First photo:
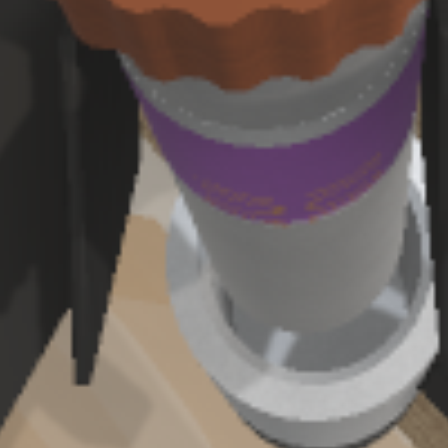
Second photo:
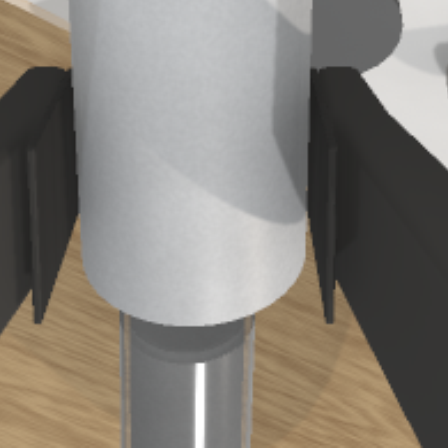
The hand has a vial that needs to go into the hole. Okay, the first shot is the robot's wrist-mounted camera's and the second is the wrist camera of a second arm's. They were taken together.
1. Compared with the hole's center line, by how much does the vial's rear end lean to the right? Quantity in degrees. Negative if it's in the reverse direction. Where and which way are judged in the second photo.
-1

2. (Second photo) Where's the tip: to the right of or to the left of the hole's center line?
Left

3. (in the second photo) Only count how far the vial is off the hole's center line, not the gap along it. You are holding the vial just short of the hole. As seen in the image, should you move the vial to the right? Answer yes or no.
Yes

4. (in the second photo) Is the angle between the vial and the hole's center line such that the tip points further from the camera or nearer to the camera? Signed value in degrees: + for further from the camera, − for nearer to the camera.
0

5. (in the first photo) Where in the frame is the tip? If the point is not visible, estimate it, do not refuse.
(305, 226)

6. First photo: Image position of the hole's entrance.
(315, 250)

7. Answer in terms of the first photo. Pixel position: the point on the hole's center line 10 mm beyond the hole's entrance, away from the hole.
(313, 237)

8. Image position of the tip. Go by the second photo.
(187, 306)

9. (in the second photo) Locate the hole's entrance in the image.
(194, 243)

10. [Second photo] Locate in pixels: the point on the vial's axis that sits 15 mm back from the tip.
(186, 380)

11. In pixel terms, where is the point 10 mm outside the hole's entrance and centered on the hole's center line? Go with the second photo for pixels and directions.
(195, 295)

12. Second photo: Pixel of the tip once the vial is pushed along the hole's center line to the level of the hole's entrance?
(186, 243)

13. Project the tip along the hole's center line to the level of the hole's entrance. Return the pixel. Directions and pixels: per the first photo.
(307, 242)

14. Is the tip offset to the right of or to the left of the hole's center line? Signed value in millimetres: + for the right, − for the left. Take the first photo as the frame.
-0.9
